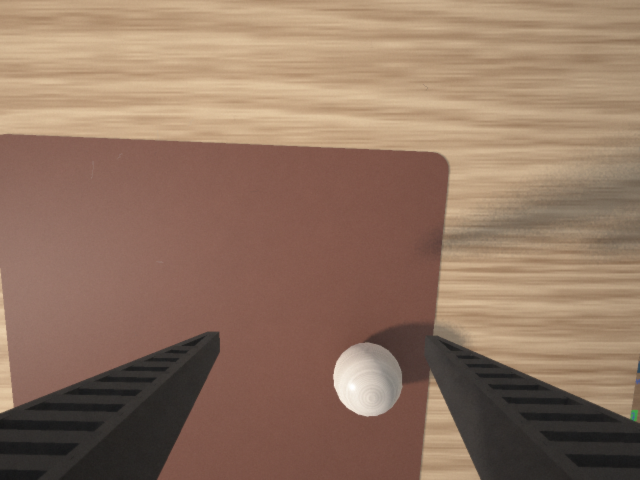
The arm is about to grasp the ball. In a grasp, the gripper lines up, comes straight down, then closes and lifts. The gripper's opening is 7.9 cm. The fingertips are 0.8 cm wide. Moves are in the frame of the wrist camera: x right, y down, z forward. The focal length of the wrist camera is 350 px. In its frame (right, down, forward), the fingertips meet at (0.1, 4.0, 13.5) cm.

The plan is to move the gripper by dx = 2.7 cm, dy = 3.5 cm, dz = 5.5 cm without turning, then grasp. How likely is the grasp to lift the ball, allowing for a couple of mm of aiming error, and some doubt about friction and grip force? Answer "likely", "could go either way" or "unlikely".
likely

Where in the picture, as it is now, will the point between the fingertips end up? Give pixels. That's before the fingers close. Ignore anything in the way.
(371, 377)

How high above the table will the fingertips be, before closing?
2.2 cm
